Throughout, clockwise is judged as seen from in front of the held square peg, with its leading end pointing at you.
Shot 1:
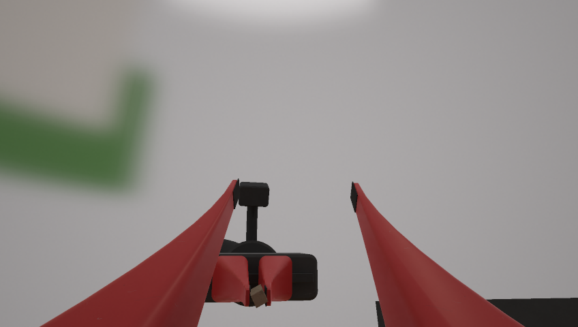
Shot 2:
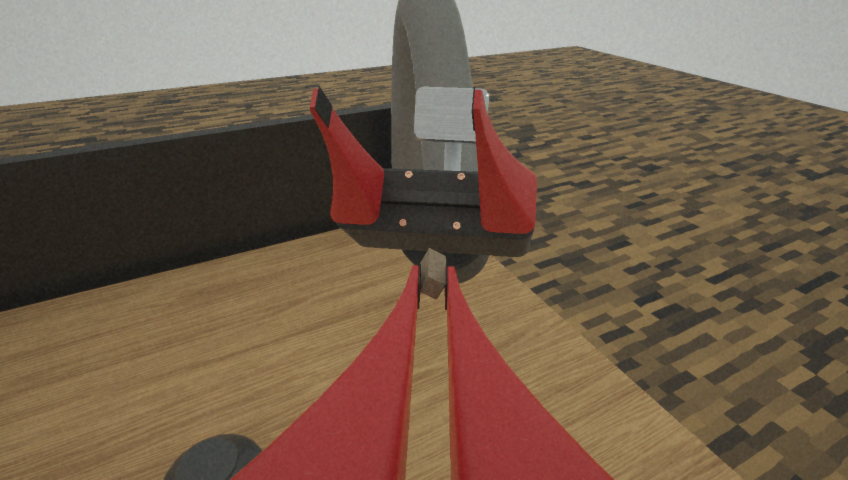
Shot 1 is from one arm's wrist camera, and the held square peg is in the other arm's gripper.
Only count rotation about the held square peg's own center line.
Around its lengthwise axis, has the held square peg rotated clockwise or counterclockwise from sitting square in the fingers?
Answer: counterclockwise
